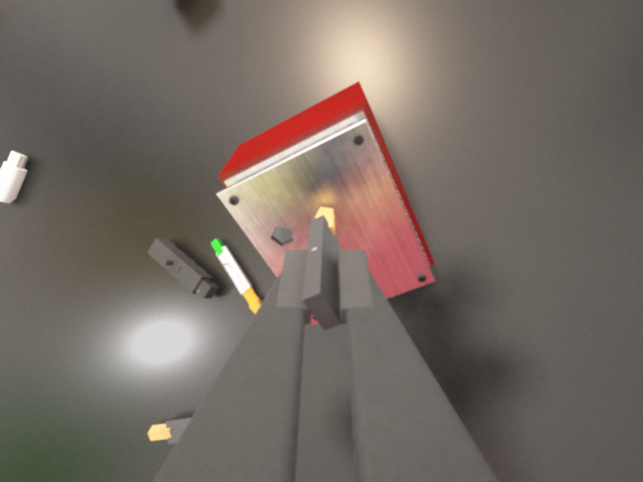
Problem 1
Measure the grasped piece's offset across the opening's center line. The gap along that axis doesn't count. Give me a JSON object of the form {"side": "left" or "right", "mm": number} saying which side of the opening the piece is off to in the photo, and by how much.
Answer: {"side": "right", "mm": 17.6}
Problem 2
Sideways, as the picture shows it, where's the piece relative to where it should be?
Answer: Too far right
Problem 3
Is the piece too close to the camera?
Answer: Yes.
